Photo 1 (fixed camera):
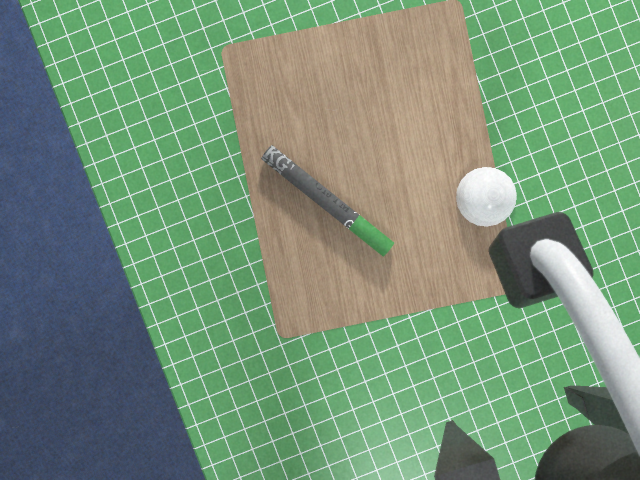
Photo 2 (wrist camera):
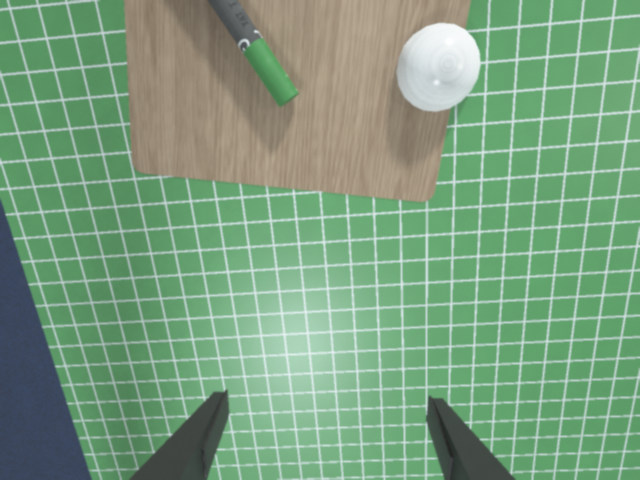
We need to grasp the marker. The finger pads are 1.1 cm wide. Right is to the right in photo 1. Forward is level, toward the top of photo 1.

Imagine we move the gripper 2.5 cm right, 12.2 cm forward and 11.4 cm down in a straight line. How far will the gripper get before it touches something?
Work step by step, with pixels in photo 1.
Path of the gripper's tip: (510, 411) to (497, 226)
Height above the table: 16.2 cm to 4.8 cm
Nothing is in the way.
Answer: All the way
